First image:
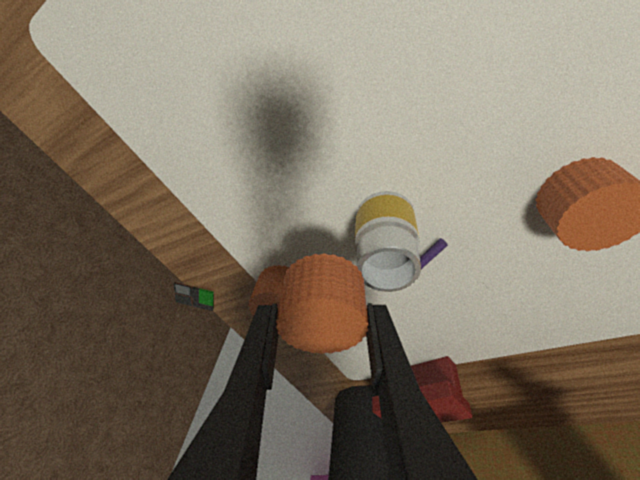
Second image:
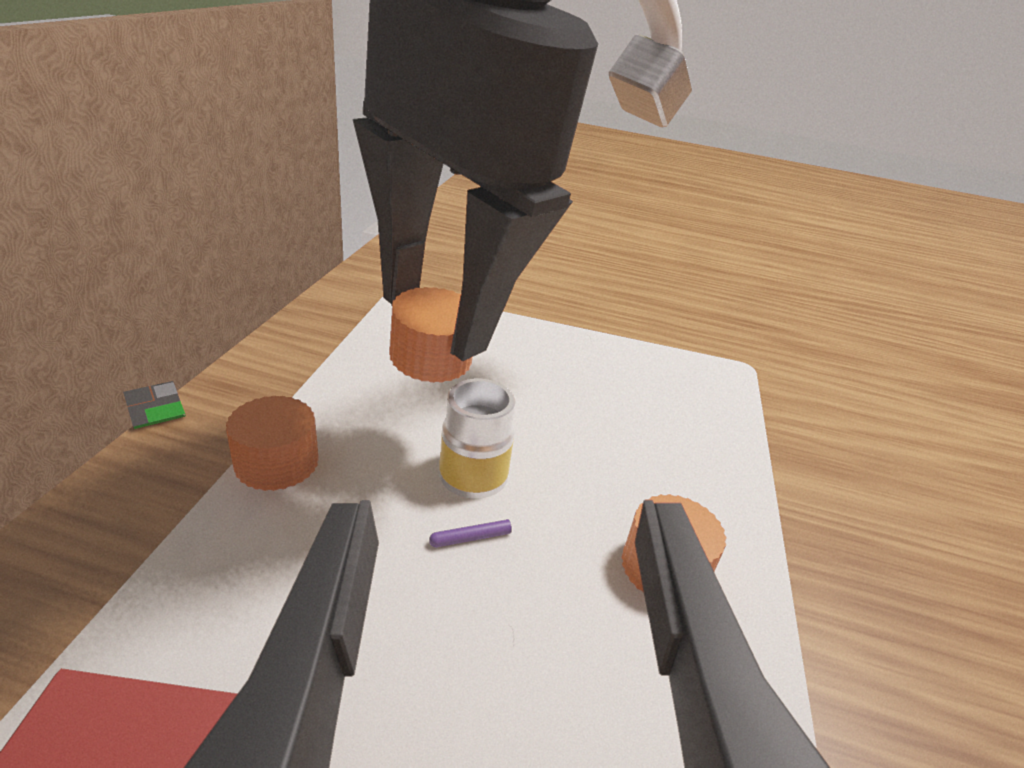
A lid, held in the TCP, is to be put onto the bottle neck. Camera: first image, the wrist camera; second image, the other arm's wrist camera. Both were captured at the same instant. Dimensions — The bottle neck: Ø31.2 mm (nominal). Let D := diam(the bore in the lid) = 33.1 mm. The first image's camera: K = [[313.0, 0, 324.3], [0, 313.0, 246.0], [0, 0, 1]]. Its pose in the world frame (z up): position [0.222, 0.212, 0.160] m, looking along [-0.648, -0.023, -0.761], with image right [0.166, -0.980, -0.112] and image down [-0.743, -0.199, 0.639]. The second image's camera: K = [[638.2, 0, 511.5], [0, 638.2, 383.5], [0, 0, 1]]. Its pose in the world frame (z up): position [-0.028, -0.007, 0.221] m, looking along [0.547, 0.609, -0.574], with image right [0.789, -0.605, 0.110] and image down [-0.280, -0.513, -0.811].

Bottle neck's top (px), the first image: (388, 271)
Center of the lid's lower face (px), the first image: (323, 283)
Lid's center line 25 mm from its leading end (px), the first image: (322, 326)
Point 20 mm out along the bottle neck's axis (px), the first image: (390, 303)
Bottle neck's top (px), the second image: (481, 397)
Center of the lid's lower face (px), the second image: (430, 356)
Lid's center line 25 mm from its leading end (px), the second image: (436, 311)
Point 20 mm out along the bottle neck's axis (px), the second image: (485, 361)
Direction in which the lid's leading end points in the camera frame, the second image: [-0.17, 0.77, 0.62]
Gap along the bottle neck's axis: 8 mm
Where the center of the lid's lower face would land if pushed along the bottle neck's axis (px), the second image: (430, 370)
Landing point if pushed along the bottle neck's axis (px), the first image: (325, 272)
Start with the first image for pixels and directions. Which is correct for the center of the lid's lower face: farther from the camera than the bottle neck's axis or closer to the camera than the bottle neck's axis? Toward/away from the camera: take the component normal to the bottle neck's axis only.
Farther
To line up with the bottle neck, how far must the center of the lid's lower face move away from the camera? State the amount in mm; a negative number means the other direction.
-3
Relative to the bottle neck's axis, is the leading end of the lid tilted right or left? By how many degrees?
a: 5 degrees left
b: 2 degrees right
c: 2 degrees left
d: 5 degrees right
a
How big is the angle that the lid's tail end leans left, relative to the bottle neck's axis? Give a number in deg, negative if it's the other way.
-5
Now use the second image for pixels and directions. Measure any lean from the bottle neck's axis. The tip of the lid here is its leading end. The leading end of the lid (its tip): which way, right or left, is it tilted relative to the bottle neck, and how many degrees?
Left, 3°
